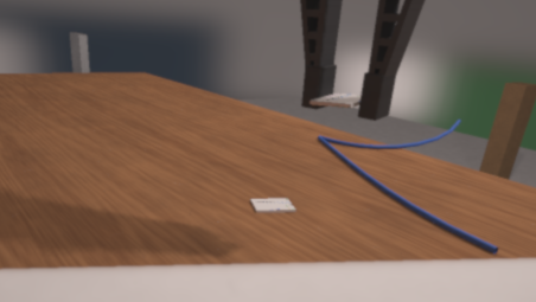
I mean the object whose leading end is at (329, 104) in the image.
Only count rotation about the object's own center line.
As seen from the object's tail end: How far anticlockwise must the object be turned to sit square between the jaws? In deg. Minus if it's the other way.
4
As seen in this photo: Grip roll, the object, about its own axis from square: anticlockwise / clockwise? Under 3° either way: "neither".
Anticlockwise
